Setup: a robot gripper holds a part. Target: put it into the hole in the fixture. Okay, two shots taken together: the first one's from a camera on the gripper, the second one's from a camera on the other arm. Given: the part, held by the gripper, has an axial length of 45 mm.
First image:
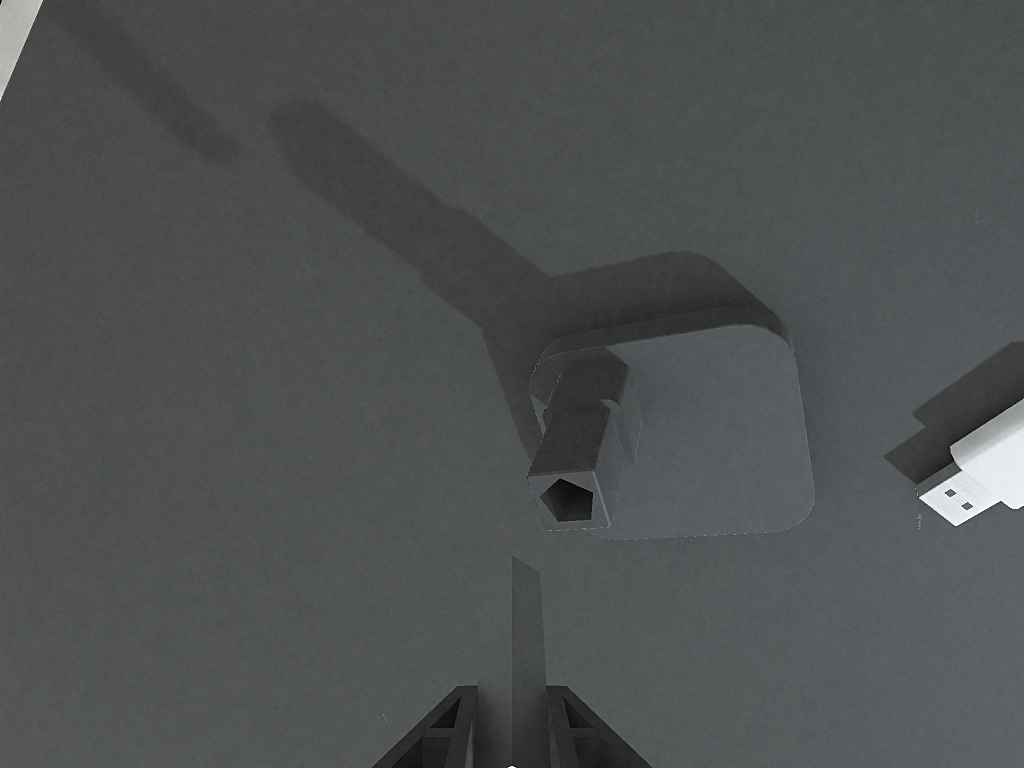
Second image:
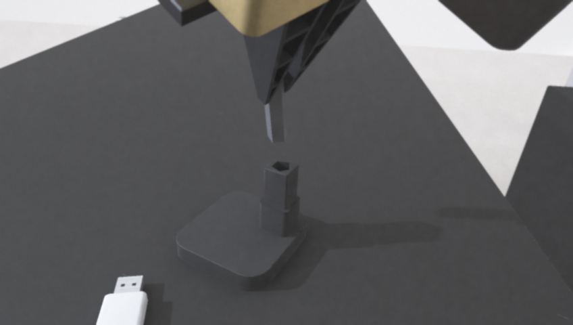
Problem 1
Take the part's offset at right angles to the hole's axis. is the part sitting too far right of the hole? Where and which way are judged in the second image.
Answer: no

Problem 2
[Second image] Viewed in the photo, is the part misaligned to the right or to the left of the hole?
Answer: Left

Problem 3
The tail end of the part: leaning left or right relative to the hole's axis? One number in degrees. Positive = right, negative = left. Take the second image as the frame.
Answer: -5

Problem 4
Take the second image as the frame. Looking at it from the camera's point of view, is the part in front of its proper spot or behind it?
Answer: behind

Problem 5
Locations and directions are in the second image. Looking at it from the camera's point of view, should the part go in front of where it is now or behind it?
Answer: front

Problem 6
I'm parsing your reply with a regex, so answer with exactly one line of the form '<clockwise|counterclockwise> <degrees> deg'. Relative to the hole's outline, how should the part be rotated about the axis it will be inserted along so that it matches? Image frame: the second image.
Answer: counterclockwise 17 deg

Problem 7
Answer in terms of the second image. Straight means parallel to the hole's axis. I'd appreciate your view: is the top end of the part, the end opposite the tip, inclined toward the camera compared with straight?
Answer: Yes

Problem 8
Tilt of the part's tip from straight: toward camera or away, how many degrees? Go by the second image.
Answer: Away, 18°
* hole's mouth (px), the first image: [568, 502]
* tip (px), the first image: [511, 579]
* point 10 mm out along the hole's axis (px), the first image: [557, 537]
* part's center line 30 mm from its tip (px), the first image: [511, 704]
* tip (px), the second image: [277, 136]
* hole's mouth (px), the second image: [281, 166]
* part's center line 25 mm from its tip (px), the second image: [274, 101]
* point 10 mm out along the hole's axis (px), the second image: [282, 149]
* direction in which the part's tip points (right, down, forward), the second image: [0.04, 0.67, 0.74]
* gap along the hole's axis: 9.7 mm
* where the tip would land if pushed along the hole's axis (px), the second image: [277, 151]
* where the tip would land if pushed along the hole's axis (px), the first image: [524, 545]

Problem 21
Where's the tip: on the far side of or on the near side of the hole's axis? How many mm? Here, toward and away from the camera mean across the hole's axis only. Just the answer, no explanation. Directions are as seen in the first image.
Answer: far side, 15.2 mm

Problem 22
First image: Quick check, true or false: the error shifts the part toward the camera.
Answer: False

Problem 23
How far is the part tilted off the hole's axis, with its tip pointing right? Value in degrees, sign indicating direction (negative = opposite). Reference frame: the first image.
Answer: -13

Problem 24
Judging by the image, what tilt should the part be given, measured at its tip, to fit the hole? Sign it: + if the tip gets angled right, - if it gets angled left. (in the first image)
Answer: 13°
